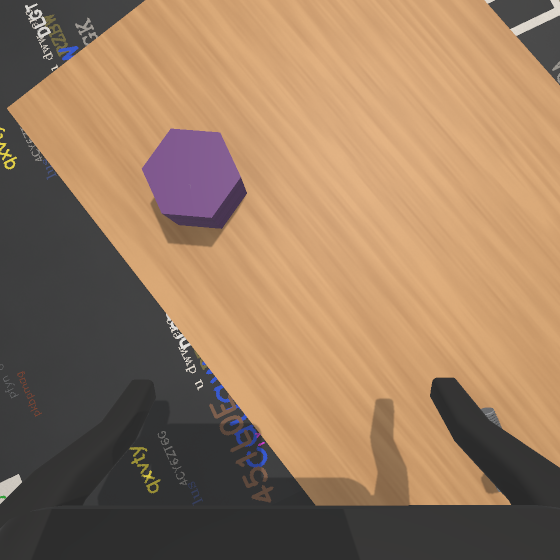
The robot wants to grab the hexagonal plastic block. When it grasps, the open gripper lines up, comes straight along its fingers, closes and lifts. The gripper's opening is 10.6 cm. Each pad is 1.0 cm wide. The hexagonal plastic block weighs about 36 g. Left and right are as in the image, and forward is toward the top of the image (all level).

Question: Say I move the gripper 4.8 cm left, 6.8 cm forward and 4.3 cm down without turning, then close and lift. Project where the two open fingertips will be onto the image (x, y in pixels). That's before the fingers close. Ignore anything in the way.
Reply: [94, 234] and [301, 231]

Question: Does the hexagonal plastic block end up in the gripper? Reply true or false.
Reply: false

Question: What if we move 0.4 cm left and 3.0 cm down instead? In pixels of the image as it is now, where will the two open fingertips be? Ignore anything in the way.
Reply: [169, 374] and [397, 372]

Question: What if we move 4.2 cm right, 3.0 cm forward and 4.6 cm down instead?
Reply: [269, 308] and [478, 306]

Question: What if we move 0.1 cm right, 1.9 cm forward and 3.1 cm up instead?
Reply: [125, 353] and [473, 350]
